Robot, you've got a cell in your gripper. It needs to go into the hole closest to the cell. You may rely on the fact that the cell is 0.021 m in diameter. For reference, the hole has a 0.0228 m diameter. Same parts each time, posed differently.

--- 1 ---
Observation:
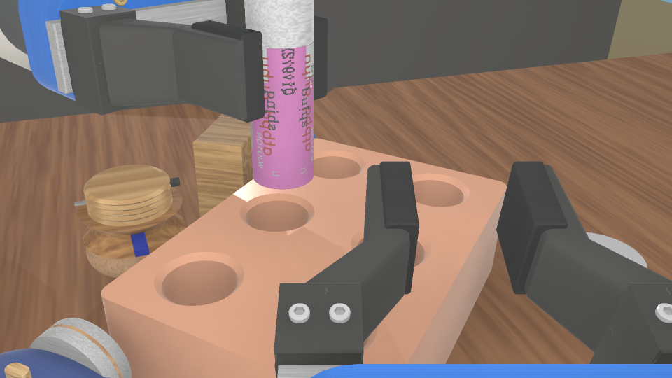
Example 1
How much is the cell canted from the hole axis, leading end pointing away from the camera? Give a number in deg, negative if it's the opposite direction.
-2
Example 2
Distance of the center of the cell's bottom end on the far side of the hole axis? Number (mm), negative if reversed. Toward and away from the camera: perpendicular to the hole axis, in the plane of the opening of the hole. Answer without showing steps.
-1.2
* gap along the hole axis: 14.8 mm

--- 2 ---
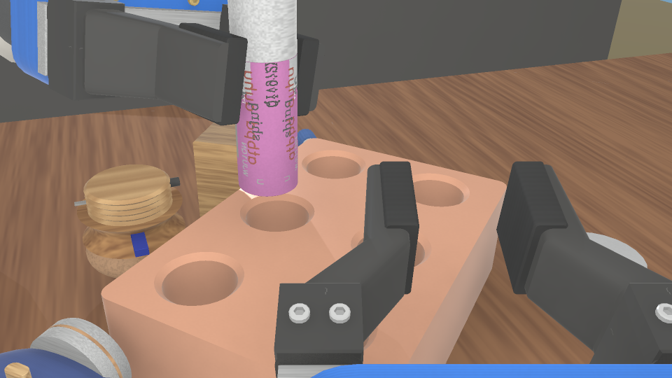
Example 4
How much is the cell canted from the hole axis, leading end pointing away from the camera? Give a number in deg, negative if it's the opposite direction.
0
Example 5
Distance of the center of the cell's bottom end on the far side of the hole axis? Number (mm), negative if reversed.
3.1
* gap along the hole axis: 10.2 mm

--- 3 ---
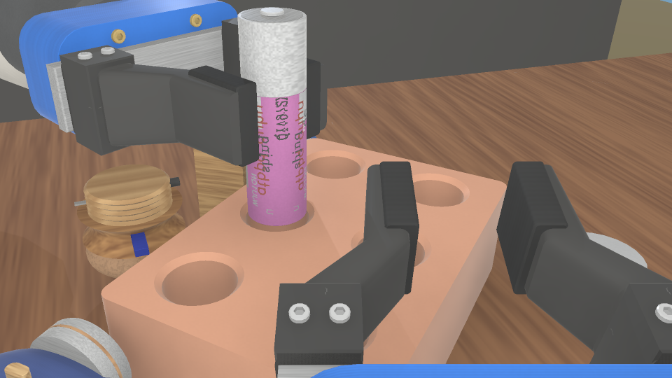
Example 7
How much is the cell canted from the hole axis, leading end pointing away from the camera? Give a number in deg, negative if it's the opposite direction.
0
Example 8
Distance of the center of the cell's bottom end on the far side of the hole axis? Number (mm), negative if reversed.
0.0
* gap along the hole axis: 0.2 mm

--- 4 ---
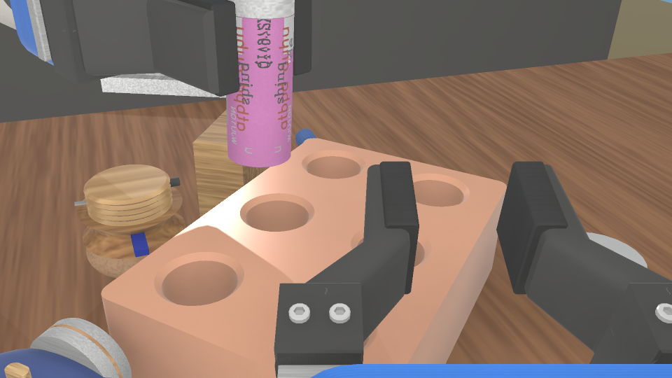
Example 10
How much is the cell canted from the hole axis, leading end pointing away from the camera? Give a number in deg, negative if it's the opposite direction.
-2
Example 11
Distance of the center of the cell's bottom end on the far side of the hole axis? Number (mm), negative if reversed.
-3.5
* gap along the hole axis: 24.4 mm

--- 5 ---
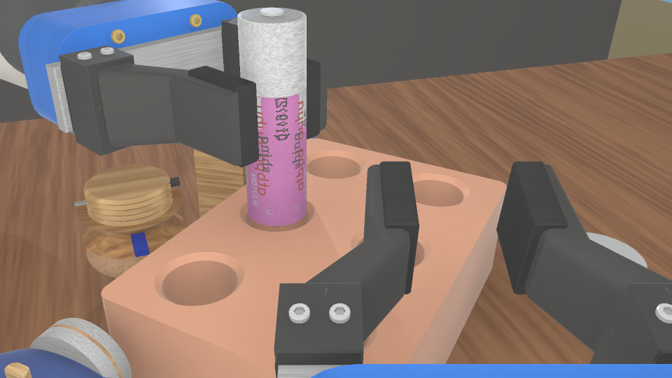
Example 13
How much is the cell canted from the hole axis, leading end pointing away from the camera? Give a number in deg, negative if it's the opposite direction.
0
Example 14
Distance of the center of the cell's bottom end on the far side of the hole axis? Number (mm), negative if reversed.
-0.3
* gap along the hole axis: 0.2 mm

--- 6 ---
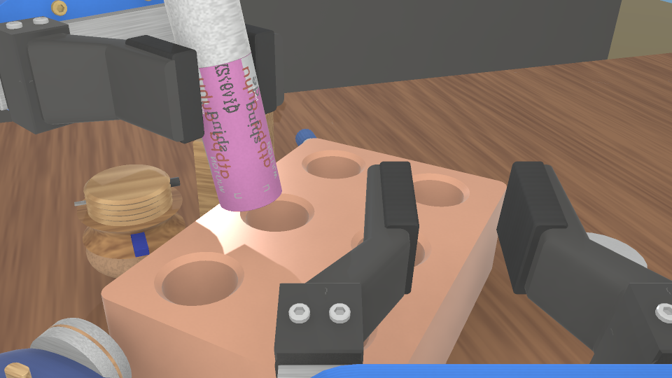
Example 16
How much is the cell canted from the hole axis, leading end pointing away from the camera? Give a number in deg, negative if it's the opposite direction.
-5
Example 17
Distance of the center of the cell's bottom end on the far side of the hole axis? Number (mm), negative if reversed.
-11.5
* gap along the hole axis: 12.8 mm

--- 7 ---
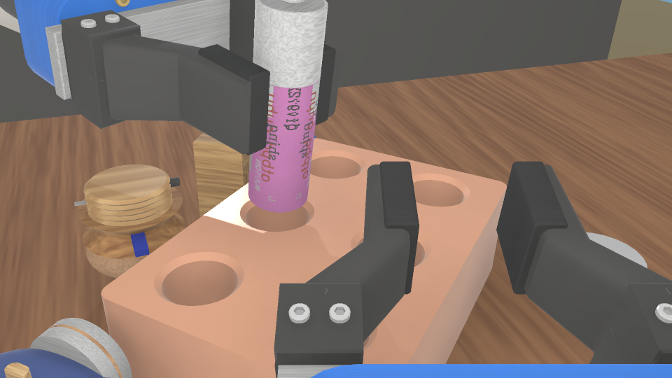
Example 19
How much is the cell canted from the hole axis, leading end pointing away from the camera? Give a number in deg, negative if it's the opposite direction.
7
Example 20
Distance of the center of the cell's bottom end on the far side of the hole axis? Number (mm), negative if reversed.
-0.4
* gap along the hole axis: 7.0 mm

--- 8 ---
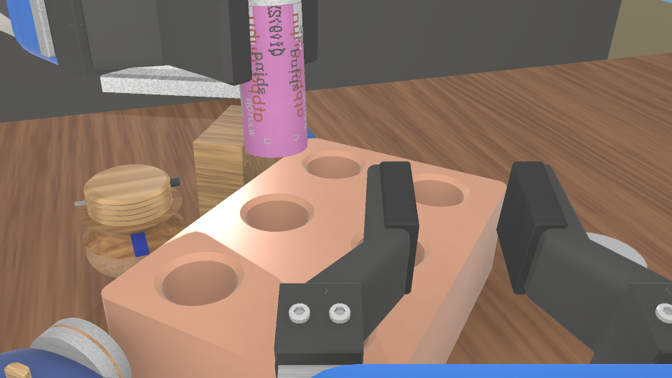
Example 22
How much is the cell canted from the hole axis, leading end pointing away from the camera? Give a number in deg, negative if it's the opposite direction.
-5
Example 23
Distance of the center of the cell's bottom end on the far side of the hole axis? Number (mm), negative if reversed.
-2.6
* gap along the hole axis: 26.7 mm
